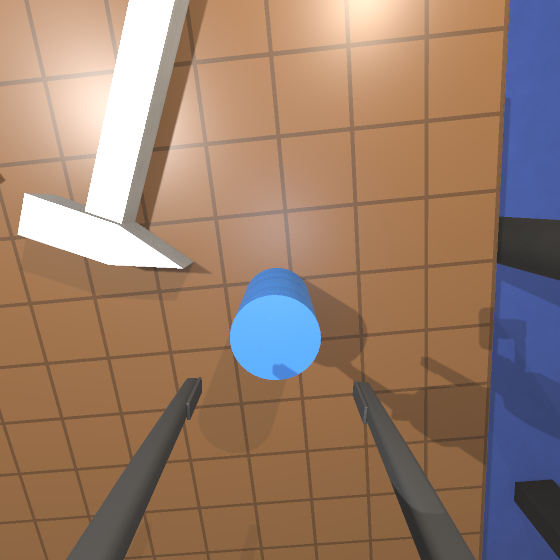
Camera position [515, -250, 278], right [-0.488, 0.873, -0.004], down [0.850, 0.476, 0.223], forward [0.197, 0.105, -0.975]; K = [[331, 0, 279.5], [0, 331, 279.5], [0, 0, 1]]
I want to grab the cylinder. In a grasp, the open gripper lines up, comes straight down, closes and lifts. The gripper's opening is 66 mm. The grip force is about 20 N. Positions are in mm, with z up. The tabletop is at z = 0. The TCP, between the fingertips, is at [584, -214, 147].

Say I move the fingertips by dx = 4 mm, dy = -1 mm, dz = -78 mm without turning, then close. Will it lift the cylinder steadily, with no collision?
Yes
